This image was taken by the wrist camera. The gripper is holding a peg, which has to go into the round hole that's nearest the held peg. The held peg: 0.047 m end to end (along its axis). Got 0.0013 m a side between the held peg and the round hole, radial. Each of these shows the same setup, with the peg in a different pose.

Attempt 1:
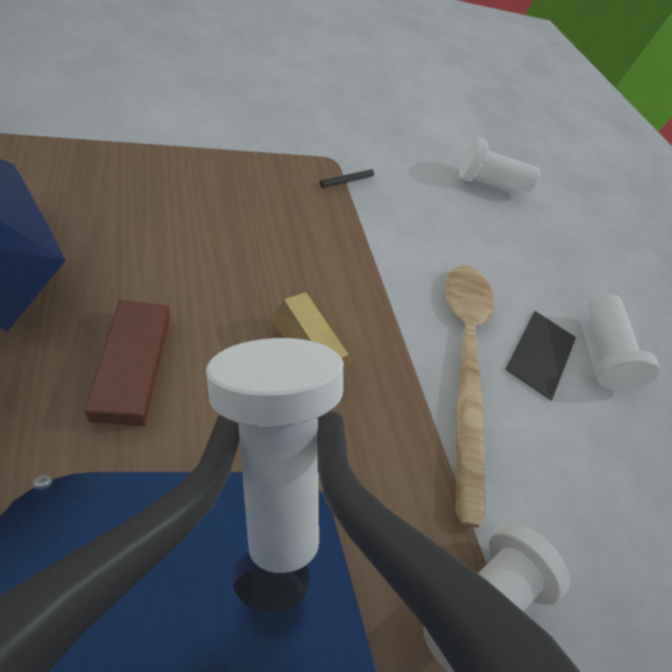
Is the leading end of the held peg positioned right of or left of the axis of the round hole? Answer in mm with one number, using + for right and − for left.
1.9
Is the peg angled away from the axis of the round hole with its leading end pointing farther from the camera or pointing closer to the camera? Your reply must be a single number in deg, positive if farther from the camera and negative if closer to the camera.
0.4
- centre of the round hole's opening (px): (271, 576)

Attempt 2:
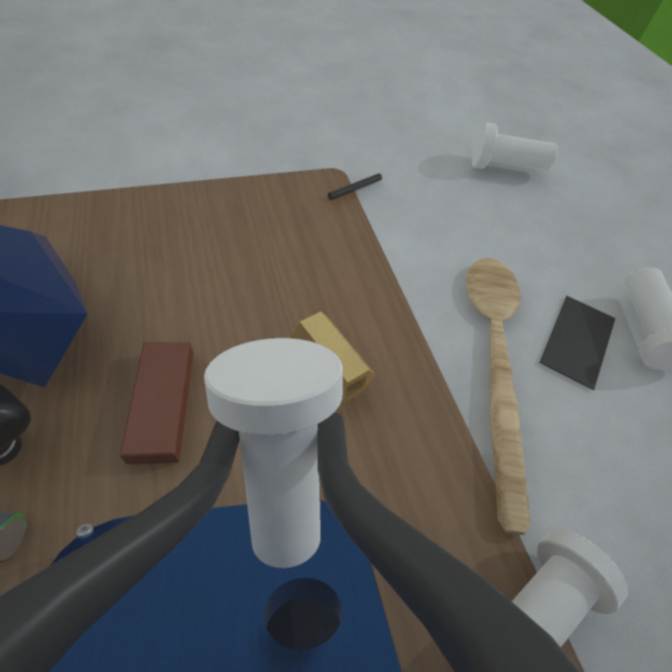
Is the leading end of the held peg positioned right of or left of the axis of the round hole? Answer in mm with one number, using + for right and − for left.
-3.4
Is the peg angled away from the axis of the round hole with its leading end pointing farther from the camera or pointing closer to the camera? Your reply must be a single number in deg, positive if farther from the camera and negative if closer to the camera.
3.9
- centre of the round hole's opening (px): (303, 610)

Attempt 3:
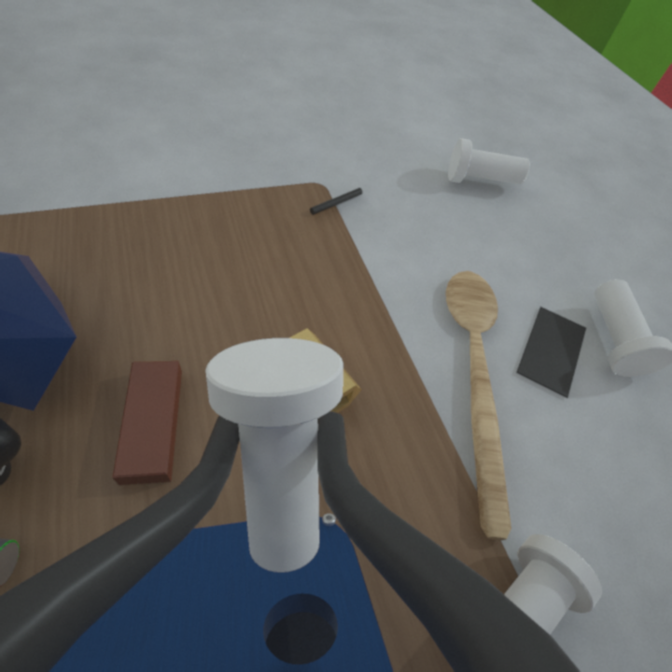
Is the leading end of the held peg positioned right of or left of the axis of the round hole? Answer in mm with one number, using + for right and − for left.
-3.1
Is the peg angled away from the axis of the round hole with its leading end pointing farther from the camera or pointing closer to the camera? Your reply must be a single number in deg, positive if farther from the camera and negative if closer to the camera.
0.6
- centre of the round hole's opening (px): (300, 626)

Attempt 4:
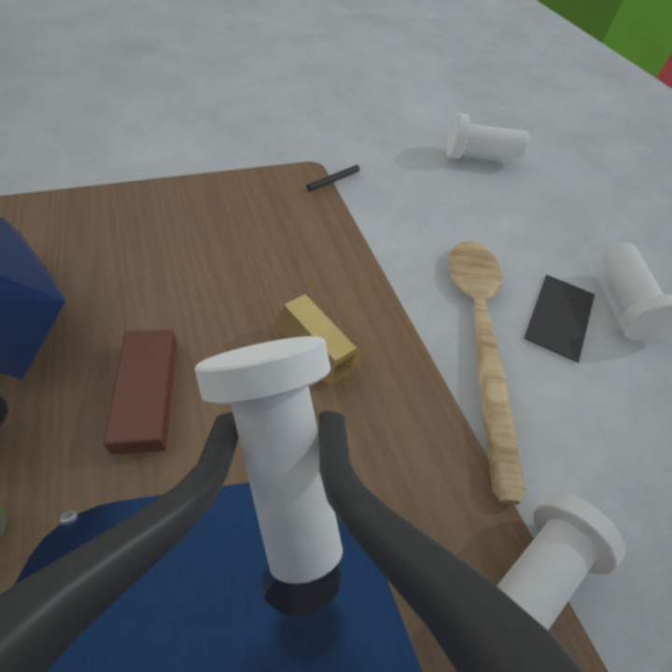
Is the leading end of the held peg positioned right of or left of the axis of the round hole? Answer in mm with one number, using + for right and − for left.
1.5
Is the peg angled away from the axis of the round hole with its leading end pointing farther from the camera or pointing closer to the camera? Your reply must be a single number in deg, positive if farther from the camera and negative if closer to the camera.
-12.1
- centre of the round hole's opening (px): (301, 578)

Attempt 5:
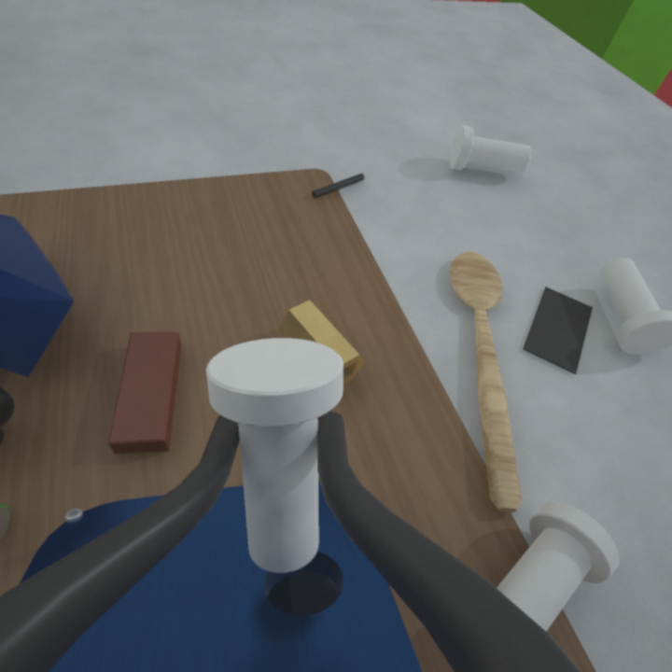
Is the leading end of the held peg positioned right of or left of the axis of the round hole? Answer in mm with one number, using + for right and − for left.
-4.4
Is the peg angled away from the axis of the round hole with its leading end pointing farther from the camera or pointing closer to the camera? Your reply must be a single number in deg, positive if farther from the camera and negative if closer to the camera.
2.2
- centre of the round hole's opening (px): (304, 580)

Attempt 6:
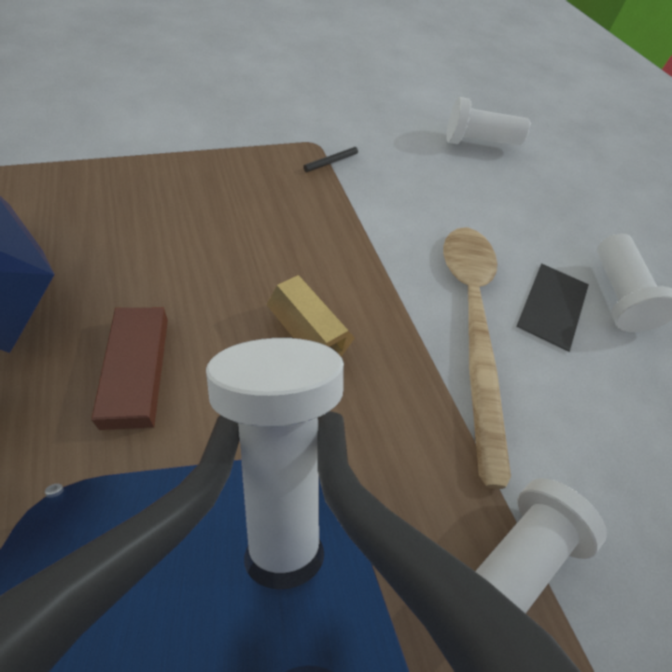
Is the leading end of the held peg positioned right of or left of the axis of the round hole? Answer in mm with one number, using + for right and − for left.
0.0
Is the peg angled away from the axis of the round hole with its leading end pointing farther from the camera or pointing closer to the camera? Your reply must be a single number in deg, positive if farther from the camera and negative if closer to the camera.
0.0
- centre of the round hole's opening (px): (284, 554)

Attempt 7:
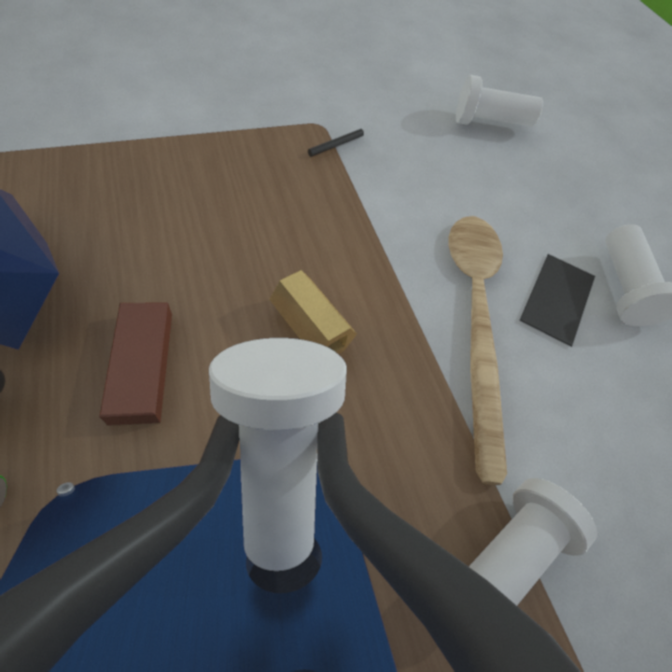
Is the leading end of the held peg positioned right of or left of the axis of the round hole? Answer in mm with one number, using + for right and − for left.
-1.0
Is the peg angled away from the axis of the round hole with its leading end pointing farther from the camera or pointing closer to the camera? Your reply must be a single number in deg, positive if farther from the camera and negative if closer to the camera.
-2.0
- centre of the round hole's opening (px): (284, 557)
